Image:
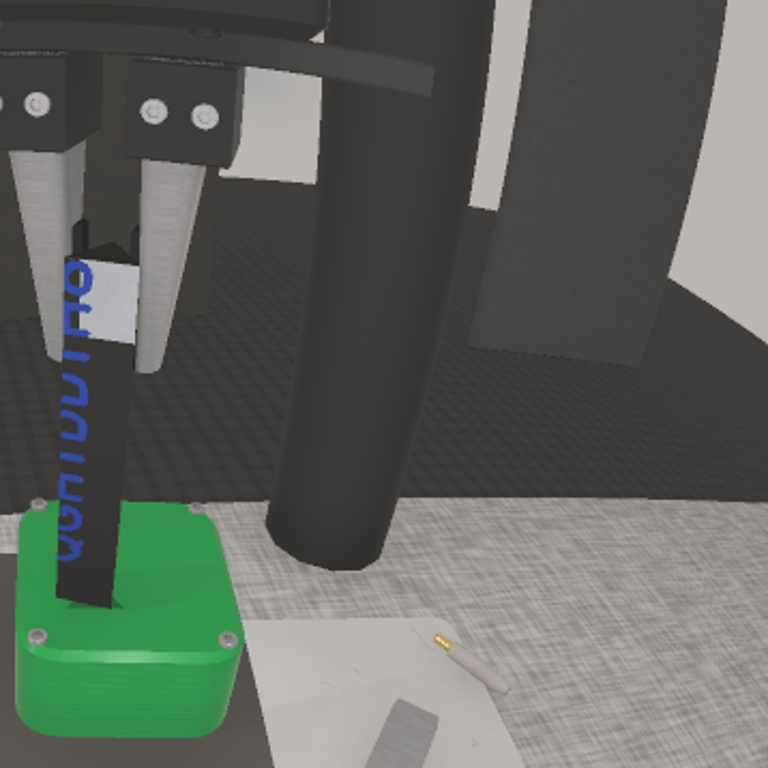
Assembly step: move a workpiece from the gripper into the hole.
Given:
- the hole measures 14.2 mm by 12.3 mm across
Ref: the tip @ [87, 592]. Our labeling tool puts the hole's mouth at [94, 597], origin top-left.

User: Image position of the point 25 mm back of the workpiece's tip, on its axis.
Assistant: [92, 512]

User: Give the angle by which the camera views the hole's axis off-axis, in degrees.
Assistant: 50

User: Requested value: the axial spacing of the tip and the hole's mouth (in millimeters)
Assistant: 1.5

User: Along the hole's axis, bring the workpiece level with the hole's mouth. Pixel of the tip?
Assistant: [86, 597]

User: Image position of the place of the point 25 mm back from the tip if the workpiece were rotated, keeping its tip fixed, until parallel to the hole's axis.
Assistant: [92, 508]

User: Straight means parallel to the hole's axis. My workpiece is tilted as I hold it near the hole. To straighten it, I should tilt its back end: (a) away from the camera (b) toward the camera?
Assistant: a

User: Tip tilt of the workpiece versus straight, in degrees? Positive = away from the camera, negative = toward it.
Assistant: +3°

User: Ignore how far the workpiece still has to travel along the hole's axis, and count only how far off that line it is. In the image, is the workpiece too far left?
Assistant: Yes

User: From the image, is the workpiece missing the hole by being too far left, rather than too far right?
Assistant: Yes

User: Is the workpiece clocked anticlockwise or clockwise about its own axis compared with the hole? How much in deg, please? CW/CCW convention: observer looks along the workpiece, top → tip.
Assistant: 16 degrees clockwise

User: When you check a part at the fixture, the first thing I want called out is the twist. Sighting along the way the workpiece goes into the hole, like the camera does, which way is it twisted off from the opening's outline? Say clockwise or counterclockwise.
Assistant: clockwise

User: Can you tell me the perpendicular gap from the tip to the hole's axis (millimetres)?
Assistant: 1.9
